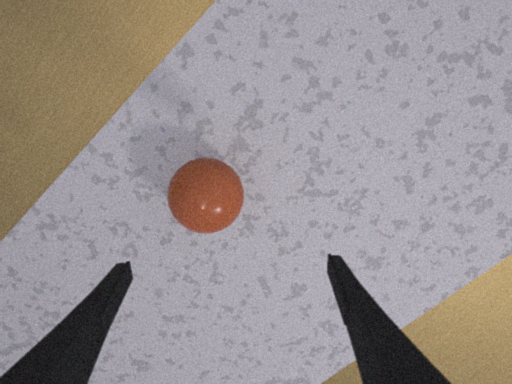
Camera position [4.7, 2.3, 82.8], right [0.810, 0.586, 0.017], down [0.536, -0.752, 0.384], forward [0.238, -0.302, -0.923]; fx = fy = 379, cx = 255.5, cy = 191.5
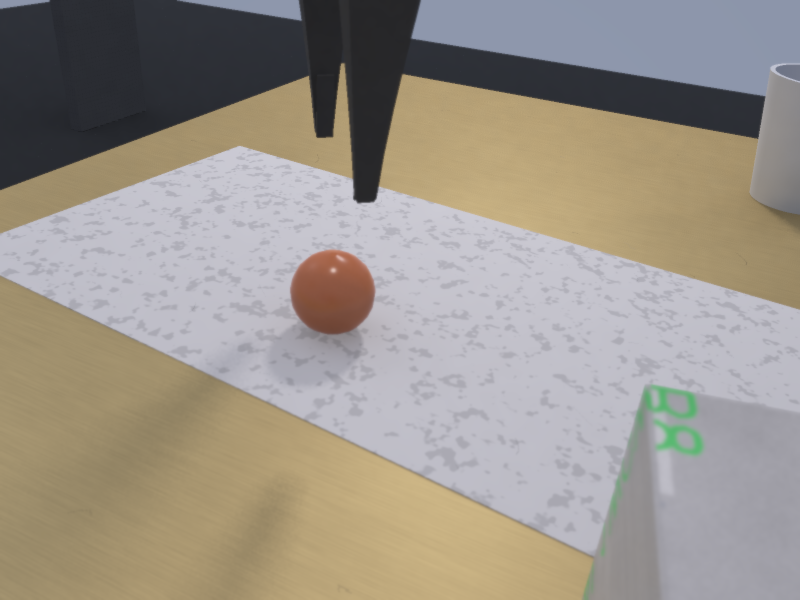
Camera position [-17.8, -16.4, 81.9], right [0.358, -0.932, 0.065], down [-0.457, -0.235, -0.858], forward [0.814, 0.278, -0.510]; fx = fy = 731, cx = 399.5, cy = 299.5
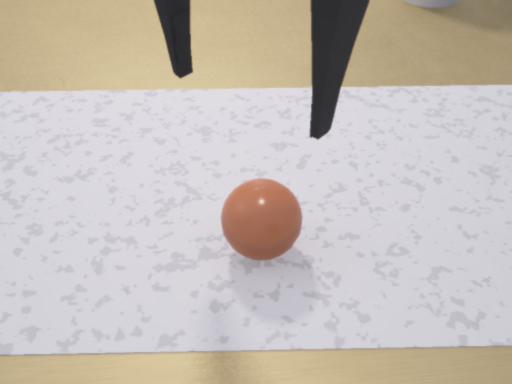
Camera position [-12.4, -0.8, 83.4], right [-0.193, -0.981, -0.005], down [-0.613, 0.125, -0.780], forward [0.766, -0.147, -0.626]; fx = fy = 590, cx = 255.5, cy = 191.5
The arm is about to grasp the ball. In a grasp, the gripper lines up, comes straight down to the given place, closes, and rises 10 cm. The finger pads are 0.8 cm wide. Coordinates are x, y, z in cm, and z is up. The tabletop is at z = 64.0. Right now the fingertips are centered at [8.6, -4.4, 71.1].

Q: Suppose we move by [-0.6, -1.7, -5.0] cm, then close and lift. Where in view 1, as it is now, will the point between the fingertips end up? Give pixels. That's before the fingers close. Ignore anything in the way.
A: [204, 227]

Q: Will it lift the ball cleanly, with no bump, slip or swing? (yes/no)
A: no
